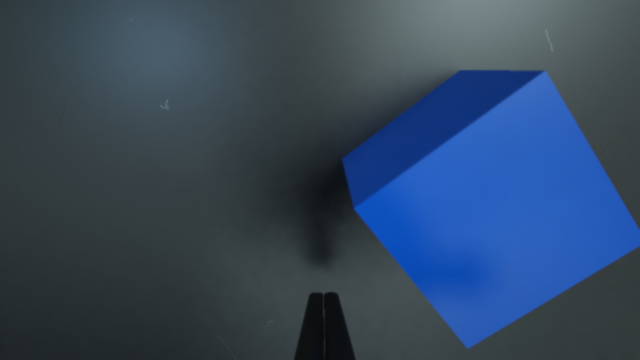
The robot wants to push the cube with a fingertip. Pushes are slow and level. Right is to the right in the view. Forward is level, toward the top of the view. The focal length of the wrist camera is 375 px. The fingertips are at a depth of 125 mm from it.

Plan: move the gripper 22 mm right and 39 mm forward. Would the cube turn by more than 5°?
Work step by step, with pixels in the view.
The push goes from (323, 299) to (397, 187).
In the view, it goes mostly up.
The center of mass is at (463, 192). Projected to the push's height, it's at (450, 180).
The push's line passes left of the center of mass.
Pushing up, left of the center of mass, turns it clockwise.
Answer: Yes
